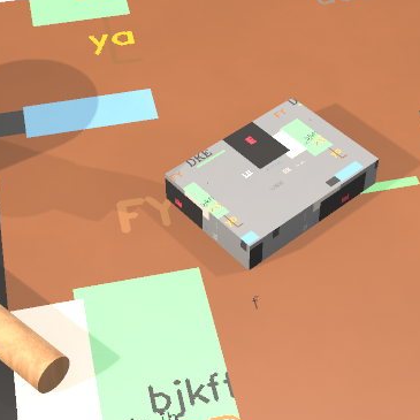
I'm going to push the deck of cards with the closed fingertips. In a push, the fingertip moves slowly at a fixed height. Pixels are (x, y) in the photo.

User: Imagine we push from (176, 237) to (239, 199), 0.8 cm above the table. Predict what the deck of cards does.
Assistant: It slides along with almost no turn.
